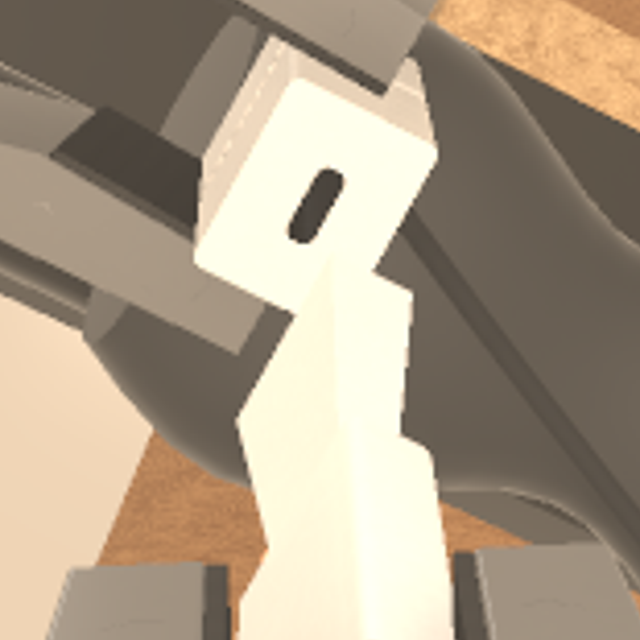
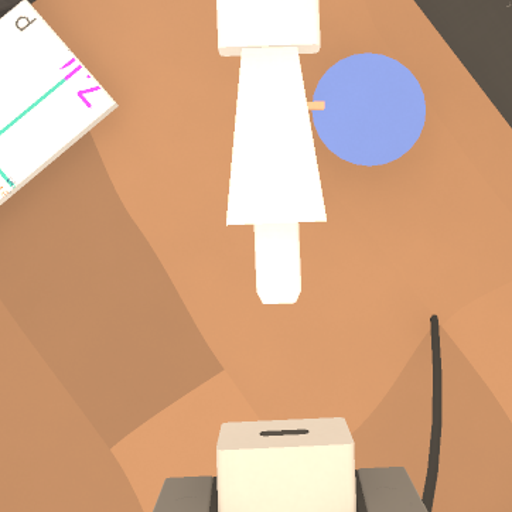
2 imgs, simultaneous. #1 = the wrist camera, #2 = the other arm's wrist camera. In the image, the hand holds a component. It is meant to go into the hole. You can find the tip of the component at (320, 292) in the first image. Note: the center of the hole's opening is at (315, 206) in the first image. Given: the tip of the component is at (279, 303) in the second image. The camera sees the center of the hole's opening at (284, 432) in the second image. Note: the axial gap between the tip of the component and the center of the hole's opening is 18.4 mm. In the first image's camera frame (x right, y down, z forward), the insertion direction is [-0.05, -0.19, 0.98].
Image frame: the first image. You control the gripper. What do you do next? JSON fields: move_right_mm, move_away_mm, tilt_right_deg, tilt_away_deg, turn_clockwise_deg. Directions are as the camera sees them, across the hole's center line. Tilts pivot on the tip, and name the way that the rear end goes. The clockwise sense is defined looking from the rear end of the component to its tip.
{"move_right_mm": 0.0, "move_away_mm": 0.0, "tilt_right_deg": 0, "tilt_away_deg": 0, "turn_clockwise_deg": 0}
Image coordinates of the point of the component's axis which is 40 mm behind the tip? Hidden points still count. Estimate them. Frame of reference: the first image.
(336, 561)
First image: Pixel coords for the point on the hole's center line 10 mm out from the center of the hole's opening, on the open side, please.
(318, 250)
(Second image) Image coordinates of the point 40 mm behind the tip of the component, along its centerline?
(268, 29)
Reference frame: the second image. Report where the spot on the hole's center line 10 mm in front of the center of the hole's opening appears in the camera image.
(281, 362)
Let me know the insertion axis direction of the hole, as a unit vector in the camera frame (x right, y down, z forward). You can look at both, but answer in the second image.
[0.04, 1.00, -0.05]
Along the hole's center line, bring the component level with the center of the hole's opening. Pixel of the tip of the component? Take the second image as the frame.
(284, 432)
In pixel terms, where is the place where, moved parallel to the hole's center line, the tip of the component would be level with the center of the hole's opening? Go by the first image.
(315, 206)
